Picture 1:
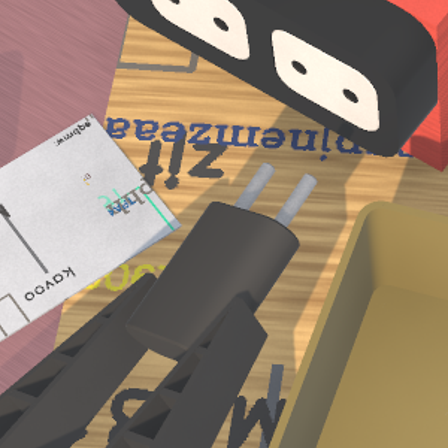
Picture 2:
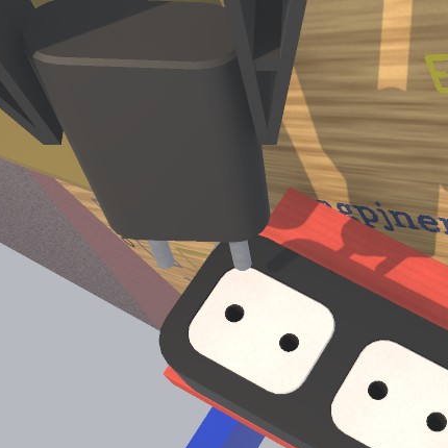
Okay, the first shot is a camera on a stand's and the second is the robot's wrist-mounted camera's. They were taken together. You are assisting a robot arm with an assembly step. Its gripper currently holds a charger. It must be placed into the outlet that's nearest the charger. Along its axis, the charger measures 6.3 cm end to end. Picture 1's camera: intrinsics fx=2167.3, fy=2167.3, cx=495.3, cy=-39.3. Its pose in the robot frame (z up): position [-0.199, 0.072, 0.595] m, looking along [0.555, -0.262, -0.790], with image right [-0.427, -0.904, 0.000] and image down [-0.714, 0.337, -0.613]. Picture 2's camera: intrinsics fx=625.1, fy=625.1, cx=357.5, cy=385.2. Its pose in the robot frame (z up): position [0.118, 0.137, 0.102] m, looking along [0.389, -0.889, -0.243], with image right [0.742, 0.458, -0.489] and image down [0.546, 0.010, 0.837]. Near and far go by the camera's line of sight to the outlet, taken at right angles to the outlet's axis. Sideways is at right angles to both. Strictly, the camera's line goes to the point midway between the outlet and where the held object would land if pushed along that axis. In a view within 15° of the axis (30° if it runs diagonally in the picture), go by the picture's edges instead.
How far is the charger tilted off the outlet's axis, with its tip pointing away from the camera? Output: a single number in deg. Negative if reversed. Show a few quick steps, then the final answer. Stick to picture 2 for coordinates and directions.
Tip at (204, 264)
50 mm back along its center line: (154, 96)
If it were straight, that would be at (136, 129)
The difference has a component of 27.4 px away from the camera
At about 4.76 px/mm, that's 27.4 / 4.76 = 5.8 mm
Its rear end leans asin(5.8 / 50) = 7° that way, so its tip points towards the camera
Final answer: -7

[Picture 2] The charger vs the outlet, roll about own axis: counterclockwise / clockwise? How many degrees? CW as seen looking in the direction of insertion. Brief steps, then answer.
Across its tip, its midline runs from (157, 262) to (251, 265)
Matched to the outlet, that would run from (166, 244) to (243, 284)
So it's rolled about 29° counterclockwise
Final answer: counterclockwise, 29°

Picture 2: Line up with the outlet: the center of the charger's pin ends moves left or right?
right

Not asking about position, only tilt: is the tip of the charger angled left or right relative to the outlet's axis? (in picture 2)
left

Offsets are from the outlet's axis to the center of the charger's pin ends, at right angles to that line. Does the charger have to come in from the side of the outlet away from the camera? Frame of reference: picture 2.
Yes

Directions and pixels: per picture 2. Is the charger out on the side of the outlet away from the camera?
Yes
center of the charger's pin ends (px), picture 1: (290, 171)
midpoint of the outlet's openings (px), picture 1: (324, 81)
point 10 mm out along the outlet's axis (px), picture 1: (305, 104)
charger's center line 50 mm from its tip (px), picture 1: (194, 312)
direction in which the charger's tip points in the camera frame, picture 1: [0.51, -0.76, 0.40]
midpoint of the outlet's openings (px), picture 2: (261, 327)
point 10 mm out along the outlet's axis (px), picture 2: (256, 314)
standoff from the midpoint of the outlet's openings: 31.7 mm
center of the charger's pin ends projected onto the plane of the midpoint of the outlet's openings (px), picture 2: (229, 313)
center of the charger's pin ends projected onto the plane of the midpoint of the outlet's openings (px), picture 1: (353, 96)

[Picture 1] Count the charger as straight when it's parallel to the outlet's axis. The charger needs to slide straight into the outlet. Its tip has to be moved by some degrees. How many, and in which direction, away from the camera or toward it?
7 degrees, away from the camera.

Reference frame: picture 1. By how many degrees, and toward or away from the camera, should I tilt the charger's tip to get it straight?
7 degrees, away from the camera.

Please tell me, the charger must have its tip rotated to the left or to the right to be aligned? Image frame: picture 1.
To the right.

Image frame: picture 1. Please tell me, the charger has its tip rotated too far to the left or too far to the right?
Too far to the left.
